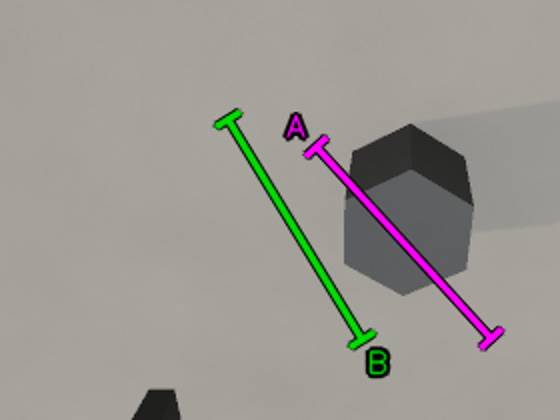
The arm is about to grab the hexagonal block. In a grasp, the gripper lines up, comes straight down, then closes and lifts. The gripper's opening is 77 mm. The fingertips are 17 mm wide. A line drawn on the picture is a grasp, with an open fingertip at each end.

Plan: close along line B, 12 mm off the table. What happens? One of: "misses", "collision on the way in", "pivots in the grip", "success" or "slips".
misses
